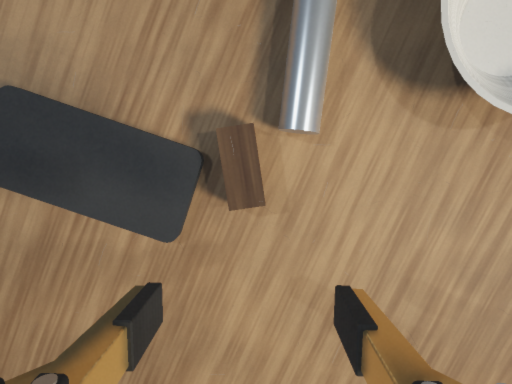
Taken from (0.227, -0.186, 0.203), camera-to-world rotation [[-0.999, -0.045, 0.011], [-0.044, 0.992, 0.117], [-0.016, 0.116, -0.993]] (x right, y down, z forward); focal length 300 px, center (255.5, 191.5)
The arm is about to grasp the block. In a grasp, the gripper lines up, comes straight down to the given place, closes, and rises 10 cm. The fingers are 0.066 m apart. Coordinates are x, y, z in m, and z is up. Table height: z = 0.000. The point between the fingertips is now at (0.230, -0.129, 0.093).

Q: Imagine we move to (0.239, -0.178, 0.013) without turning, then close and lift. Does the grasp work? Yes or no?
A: Yes

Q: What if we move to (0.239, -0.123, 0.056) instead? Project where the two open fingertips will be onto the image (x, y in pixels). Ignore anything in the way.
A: (168, 277) and (297, 279)

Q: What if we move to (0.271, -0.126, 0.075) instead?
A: (85, 285) and (232, 287)

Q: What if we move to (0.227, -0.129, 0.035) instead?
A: (199, 254) and (313, 255)
